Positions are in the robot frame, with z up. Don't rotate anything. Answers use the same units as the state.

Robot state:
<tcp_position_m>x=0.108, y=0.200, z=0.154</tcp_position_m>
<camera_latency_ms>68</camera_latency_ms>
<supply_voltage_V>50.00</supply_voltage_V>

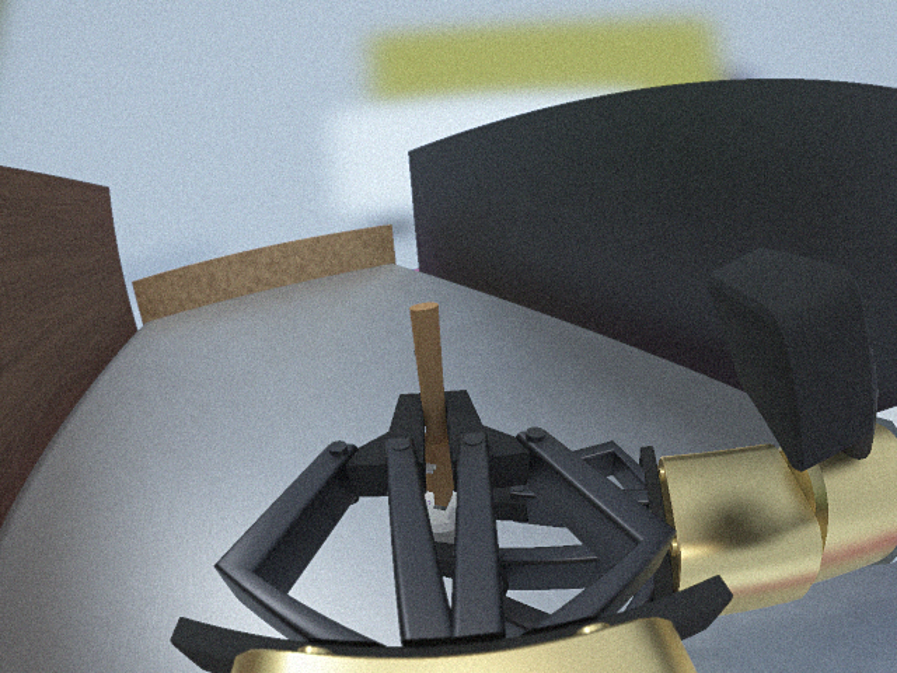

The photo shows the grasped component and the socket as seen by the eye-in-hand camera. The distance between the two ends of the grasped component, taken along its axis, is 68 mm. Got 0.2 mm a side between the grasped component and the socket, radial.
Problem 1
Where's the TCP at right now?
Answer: x=0.108, y=0.200, z=0.154
